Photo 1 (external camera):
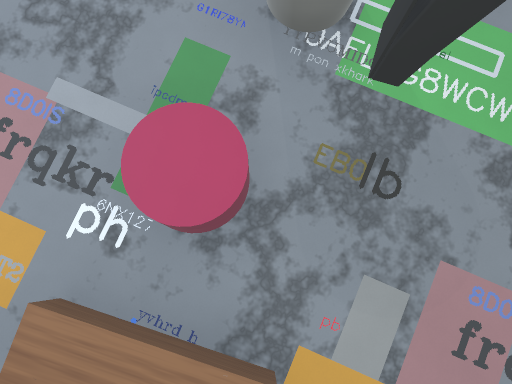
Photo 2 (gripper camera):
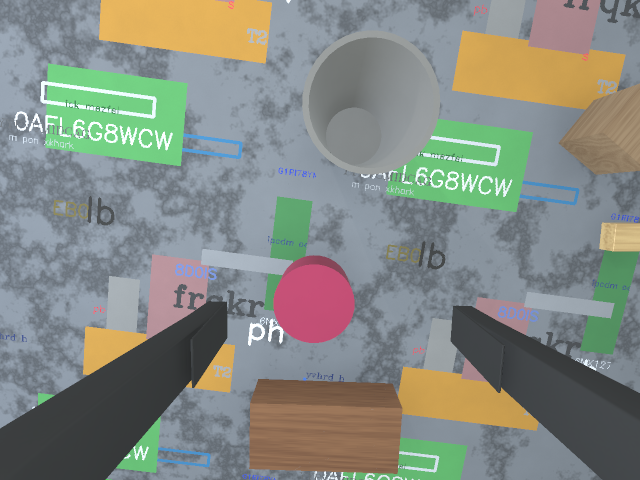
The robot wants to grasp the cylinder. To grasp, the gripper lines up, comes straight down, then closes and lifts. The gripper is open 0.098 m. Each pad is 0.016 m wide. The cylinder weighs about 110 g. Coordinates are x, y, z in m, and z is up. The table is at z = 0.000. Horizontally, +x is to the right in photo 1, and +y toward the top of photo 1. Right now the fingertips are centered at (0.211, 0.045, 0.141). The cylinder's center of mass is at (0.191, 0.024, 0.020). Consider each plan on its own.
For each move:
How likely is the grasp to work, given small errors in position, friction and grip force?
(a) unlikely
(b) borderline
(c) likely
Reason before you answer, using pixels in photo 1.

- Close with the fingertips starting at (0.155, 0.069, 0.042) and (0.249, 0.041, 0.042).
Open fingertips: (113, 74) and (304, 128)
Their height above the table: 0.042 m
Way in: clear.
Between the pads: nothing. They close 0.002 m short of it.
Answer: a

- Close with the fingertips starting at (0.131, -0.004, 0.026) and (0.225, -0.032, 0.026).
Open fingertips: (67, 224) and (253, 281)
Their height above the table: 0.026 m
Way in: clear.
Between the pads: nothing. They close 0.006 m to the side of it.
Answer: a

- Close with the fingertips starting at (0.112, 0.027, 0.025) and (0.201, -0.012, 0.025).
Open fingertips: (34, 163) and (206, 241)
Their height above the table: 0.025 m
Way in: clear.
The fingers overlap it by 0.015 m from their tips.
They only catch its edge, so the first finger pushes it aside.
Answer: a

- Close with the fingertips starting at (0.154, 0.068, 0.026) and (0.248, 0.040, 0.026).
Open fingertips: (119, 87) and (298, 138)
Their height above the table: 0.026 m
Way in: clear.
The fingers overlap it by 0.014 m from their tips.
They meet a corner or a slope.
That's too steep for friction to hold.
Answer: a

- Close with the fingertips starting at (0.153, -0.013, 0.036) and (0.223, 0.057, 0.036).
Open fingertips: (104, 240) and (250, 102)
Their height above the table: 0.036 m
Way in: clear.
The fingers overlap it by 0.004 m from their tips.
Width at the pads: 0.061 m
Once gripped, the pads press on it head-on.
Weight: about 110 g
Center of mass: (190, 171), 0.001 m horizontally from the middle of where it's gripped
The pads can hold that.
Answer: c

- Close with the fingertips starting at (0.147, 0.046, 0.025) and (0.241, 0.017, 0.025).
Open fingertips: (105, 129) and (285, 182)
Their height above the table: 0.025 m
Way in: clear.
The fingers overlap it by 0.015 m from their tips.
Width at the pads: 0.060 m
Once gripped, the pads press on it head-on.
Weight: about 110 g
Center of mass: (190, 171), 0.008 m horizontally from the middle of where it's gripped
The pads can hold that.
Answer: c

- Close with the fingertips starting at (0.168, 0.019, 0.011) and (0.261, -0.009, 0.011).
Open fingertips: (149, 184) and (322, 236)
Their height above the table: 0.011 m
Way in: a finger hits the cylinder at (129, 188).
Answer: a

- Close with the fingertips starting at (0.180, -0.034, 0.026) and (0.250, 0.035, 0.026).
Open fingertips: (163, 286) and (302, 149)
Their height above the table: 0.026 m
Way in: clear.
The fingers overlap it by 0.014 m from their tips.
They meet a corner or a slope.
That's too steep for friction to hold.
Answer: a
